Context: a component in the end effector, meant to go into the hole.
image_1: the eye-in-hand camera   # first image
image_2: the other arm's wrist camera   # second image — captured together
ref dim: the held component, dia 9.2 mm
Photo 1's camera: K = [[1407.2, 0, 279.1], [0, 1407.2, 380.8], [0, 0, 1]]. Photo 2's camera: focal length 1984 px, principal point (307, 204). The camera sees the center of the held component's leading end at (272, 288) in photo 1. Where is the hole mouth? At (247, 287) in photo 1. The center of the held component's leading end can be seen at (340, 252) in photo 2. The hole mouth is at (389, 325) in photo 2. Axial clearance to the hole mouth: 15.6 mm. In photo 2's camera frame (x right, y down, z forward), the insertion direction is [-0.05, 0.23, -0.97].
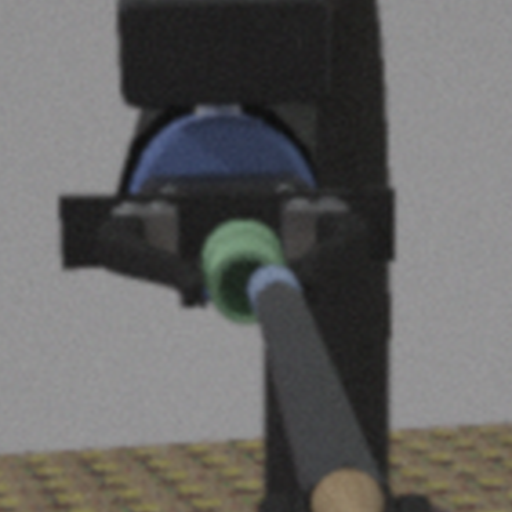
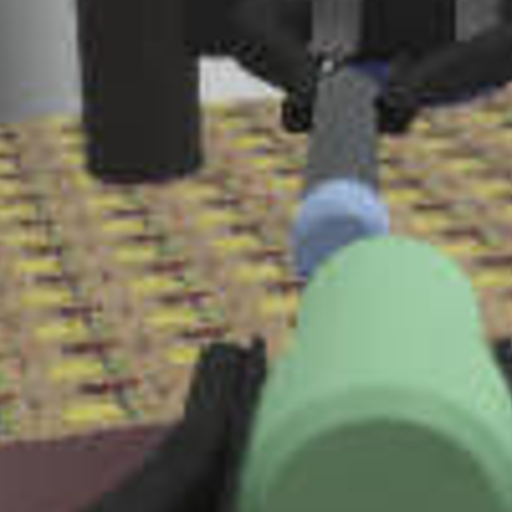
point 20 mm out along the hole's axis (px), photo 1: (249, 303)
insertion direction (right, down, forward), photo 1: [-0.05, -0.21, 0.98]
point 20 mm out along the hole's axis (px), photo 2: (391, 262)
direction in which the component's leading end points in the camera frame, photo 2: [-0.02, 0.17, -0.98]
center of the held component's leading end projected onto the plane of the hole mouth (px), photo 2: (334, 300)
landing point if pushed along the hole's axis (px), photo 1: (269, 277)
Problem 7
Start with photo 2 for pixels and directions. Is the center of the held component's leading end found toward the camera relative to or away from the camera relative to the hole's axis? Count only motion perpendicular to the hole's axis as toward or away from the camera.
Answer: toward
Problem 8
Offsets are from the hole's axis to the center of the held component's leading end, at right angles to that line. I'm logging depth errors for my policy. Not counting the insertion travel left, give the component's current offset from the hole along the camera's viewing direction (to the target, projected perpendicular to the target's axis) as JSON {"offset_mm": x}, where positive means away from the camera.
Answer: {"offset_mm": -1.7}
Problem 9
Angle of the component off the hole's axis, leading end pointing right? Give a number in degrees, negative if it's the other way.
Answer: 1.3
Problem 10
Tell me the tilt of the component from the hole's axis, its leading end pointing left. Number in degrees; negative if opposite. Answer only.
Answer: -1.3
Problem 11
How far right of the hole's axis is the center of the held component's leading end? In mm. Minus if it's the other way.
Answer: -4.7
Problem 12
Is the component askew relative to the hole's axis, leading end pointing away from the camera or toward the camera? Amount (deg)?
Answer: 3.3° toward
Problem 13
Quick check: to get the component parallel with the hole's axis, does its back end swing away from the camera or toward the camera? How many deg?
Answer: 3.3° toward
